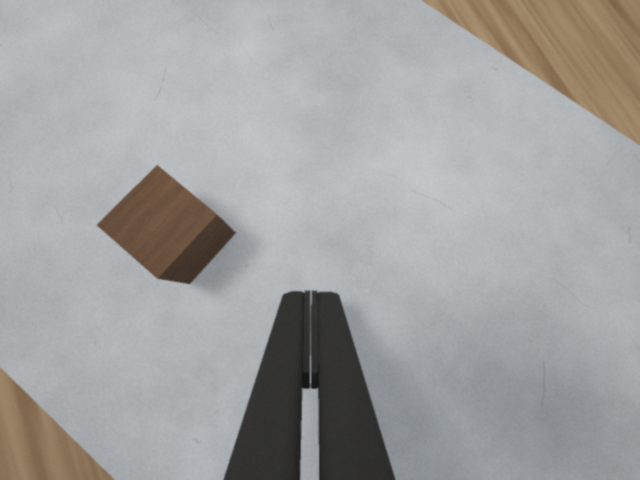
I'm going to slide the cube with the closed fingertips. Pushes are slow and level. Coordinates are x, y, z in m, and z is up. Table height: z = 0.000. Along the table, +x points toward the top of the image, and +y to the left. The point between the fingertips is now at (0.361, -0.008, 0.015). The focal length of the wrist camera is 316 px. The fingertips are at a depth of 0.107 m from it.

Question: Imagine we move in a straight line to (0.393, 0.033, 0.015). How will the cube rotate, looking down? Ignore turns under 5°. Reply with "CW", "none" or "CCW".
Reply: CCW

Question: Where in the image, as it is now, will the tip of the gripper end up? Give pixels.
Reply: (196, 207)

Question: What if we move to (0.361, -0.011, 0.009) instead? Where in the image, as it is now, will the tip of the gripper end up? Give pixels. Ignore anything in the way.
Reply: (320, 299)
